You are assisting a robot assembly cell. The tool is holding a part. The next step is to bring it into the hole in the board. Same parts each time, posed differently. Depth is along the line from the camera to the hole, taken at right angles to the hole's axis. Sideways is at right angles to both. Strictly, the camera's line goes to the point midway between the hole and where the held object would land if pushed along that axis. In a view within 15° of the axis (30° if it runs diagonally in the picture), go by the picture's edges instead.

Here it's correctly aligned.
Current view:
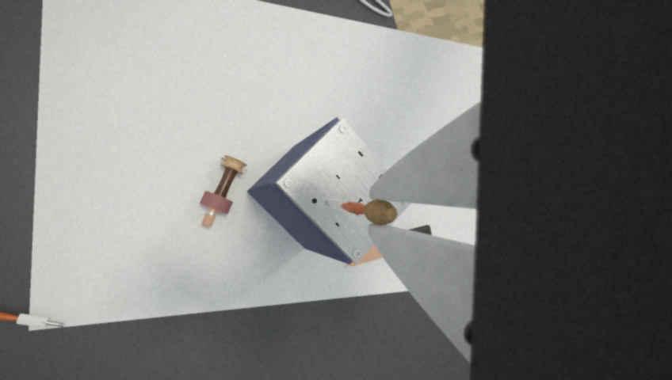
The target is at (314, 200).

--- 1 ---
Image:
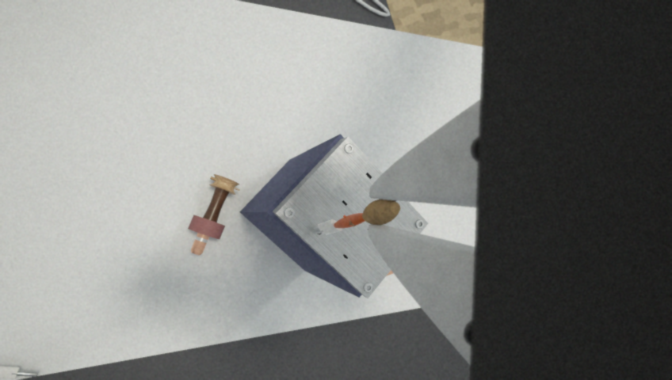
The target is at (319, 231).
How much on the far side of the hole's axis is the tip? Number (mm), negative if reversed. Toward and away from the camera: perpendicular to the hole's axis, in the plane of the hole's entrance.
-4
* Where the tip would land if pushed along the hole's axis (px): (313, 230)
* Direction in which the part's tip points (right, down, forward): [-0.39, 0.21, 0.89]

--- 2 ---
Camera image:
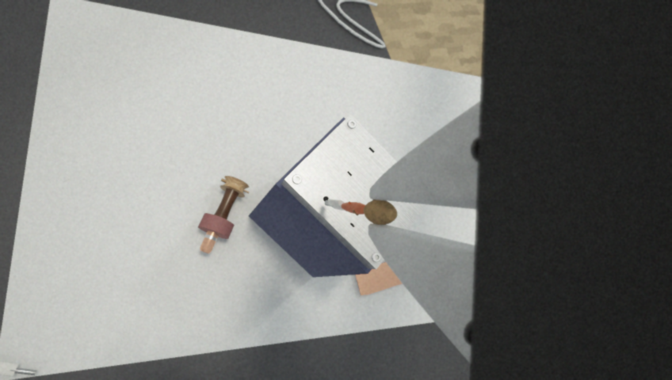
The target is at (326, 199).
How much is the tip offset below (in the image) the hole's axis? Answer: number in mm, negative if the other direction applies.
3
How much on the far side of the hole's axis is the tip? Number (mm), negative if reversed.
-4
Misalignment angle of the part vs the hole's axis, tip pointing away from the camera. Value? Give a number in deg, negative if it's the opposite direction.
5.4
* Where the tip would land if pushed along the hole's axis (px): (323, 204)
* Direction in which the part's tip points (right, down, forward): [-0.30, -0.01, 0.95]

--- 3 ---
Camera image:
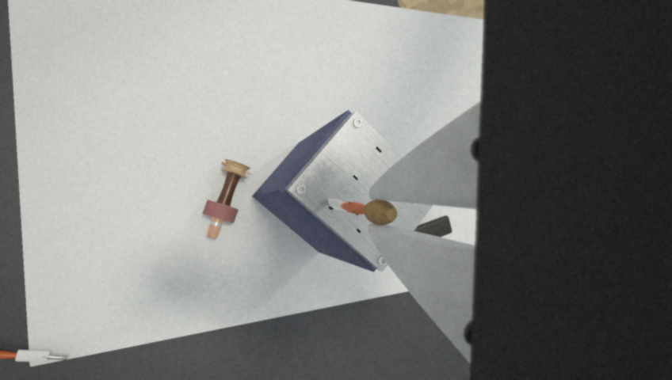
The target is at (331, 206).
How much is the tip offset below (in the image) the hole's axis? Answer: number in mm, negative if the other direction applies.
-2
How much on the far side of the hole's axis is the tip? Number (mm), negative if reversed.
-4
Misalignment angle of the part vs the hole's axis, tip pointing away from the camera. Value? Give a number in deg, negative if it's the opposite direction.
0.2
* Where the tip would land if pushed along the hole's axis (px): (326, 202)
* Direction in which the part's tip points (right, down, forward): [-0.30, -0.01, 0.95]

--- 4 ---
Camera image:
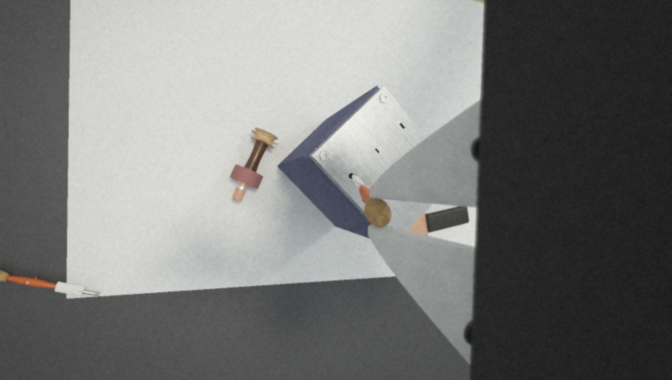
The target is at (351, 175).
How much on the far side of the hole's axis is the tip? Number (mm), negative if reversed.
-2
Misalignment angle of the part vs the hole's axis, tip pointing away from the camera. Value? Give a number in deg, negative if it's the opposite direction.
8.5
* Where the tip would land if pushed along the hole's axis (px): (349, 175)
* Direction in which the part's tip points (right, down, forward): [-0.07, -0.23, 0.97]

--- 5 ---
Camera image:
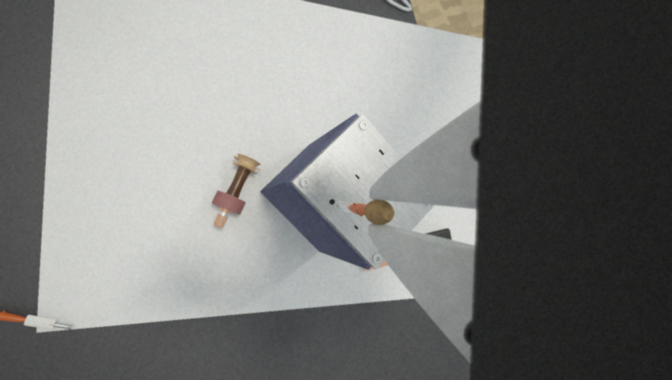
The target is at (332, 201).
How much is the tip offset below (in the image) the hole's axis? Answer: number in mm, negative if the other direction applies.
2
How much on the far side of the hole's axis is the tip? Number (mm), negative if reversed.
1
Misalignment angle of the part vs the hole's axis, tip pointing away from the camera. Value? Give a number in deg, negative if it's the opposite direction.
4.2
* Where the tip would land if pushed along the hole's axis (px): (332, 204)
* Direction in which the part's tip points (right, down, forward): [-0.20, 0.01, 0.98]

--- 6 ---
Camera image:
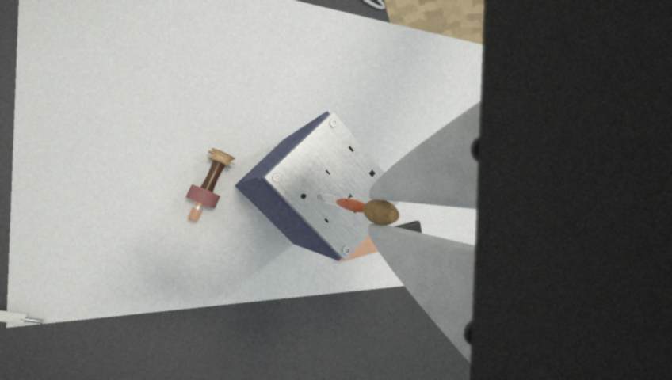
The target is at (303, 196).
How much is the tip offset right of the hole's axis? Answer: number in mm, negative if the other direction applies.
3
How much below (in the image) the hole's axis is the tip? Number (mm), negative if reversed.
-1
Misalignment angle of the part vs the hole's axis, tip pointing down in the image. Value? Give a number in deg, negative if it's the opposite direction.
-1.7
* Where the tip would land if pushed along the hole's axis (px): (307, 194)
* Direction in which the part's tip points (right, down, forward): [-0.37, -0.06, 0.93]

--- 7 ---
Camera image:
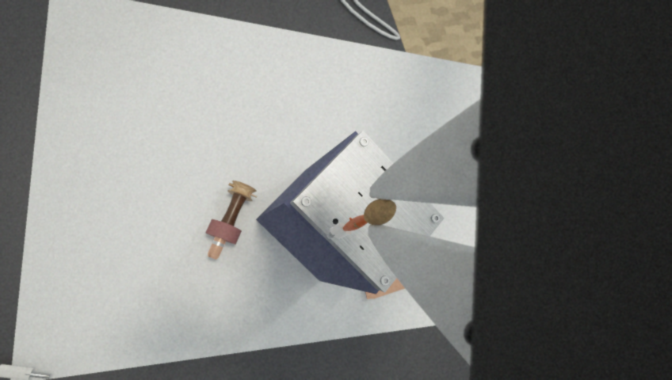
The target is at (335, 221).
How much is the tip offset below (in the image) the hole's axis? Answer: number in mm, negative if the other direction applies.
9
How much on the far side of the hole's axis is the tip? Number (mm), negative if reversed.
-5
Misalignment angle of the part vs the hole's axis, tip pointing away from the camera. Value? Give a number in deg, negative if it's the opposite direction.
1.0
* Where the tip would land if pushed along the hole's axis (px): (328, 235)
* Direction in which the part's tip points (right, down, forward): [-0.28, 0.25, 0.93]
